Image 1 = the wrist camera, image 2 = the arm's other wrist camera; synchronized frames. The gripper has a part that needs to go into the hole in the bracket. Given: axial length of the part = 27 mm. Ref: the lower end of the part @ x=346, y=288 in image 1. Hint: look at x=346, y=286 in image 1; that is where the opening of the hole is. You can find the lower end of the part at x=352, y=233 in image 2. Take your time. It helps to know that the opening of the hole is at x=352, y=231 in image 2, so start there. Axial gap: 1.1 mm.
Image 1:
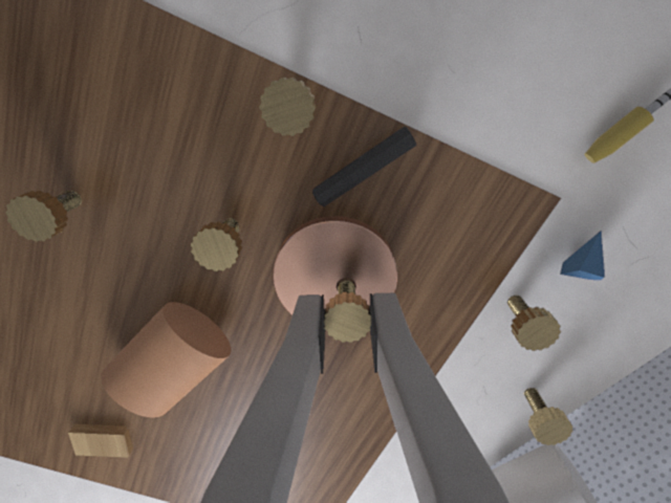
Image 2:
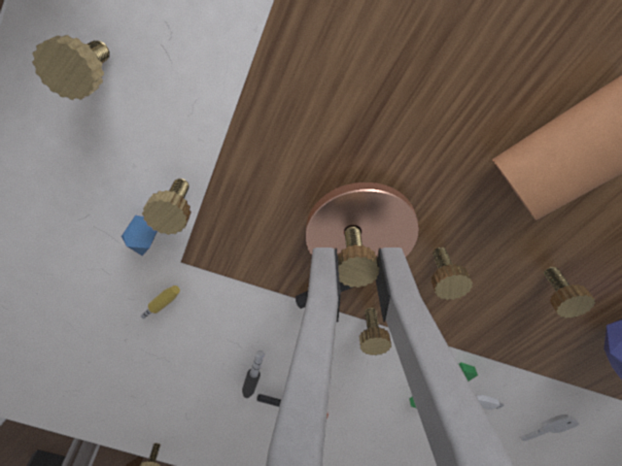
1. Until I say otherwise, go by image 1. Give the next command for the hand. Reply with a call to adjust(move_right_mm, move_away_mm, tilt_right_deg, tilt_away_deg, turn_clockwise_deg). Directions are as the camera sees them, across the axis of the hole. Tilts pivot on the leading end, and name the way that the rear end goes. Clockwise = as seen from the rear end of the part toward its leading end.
adjust(-0.2, -0.2, 0, 0, 0)

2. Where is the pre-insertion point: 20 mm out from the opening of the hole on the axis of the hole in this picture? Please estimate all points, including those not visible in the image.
x=346, y=310

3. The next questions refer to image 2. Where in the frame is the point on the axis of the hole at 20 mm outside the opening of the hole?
x=356, y=259

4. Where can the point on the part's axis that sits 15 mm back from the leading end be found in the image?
x=355, y=253

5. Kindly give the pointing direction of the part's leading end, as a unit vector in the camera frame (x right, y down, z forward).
[0.00, -0.64, 0.77]

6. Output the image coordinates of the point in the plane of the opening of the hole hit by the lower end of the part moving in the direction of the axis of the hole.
x=352, y=231

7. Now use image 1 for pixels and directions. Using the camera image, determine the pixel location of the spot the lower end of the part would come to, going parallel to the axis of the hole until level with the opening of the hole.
x=346, y=286
